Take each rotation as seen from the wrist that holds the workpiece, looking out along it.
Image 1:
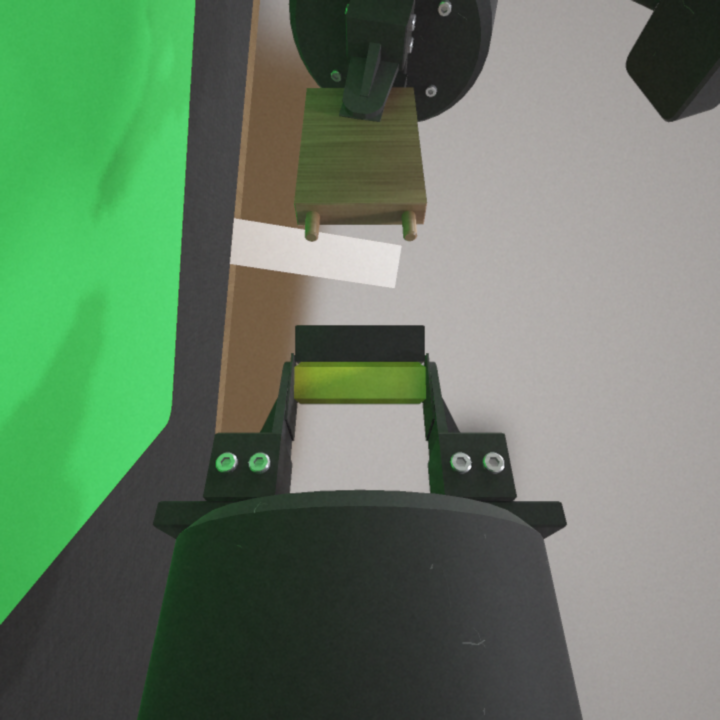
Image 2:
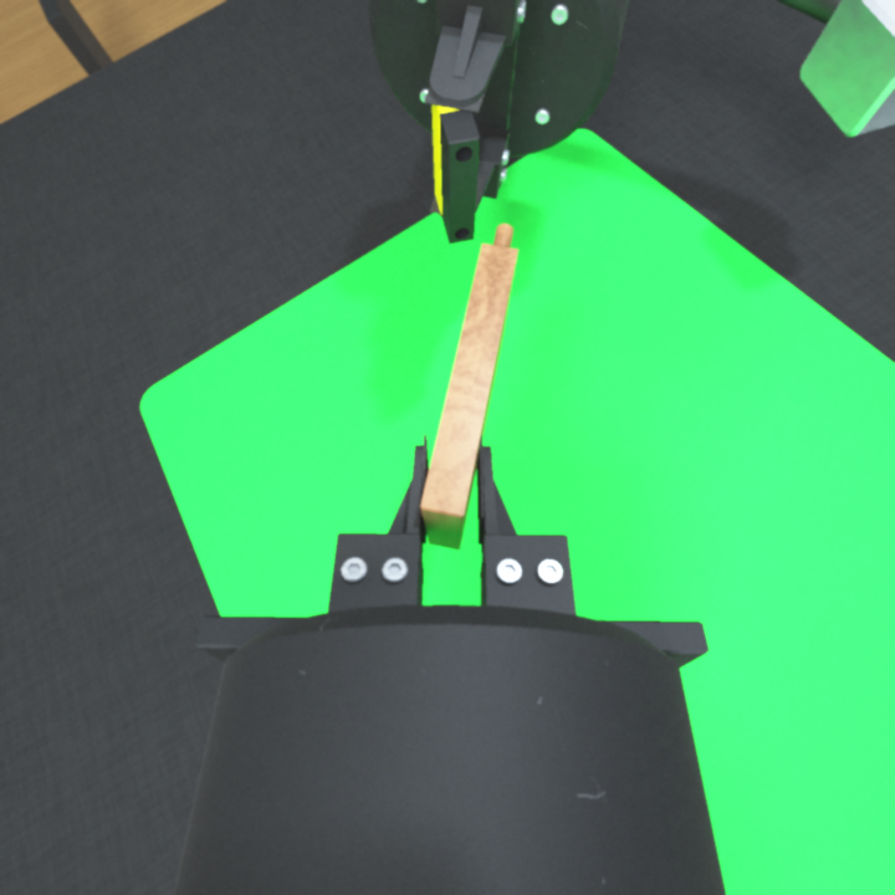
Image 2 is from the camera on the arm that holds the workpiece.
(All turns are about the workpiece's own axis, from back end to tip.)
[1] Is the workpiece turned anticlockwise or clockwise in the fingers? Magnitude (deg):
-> 0°
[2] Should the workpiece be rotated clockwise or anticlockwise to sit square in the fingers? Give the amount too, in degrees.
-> 0°
